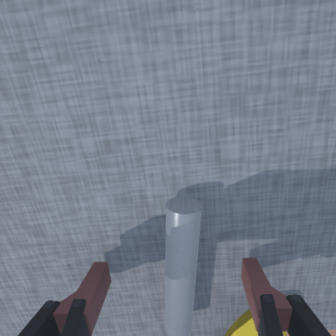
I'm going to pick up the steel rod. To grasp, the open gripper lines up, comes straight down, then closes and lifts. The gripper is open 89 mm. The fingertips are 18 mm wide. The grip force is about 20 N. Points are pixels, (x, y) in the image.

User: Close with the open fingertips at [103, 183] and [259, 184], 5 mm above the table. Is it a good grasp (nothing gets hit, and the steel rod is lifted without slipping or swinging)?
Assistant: No
